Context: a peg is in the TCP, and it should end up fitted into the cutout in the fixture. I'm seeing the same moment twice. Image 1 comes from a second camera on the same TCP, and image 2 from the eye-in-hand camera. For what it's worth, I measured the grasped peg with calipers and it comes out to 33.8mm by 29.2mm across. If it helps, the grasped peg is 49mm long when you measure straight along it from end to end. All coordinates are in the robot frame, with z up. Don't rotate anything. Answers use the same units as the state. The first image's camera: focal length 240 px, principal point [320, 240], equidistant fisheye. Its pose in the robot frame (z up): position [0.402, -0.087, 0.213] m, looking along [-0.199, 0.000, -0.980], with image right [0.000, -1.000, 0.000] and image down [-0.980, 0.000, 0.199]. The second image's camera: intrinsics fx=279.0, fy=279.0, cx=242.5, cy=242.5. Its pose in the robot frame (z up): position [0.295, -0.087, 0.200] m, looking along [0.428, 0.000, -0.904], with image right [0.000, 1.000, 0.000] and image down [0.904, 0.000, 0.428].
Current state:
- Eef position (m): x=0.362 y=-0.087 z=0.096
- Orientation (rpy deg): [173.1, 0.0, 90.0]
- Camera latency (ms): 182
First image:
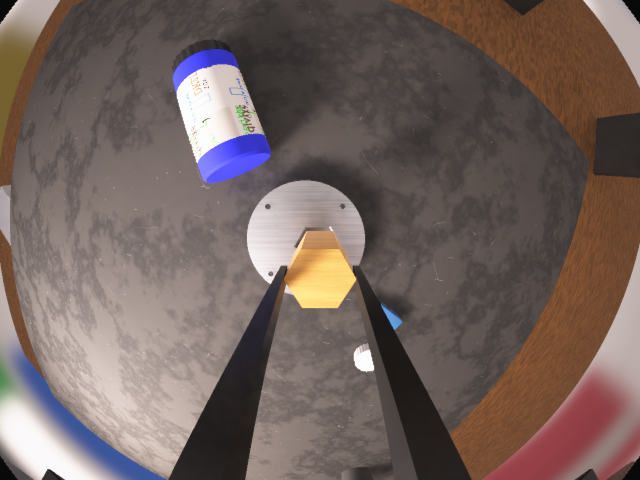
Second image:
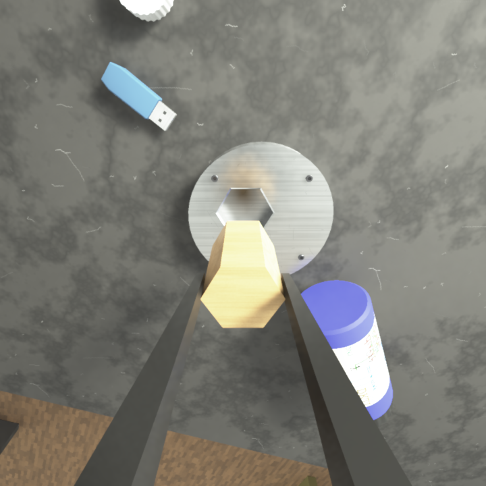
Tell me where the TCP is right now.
x=0.362 y=-0.087 z=0.096

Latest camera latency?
182 ms
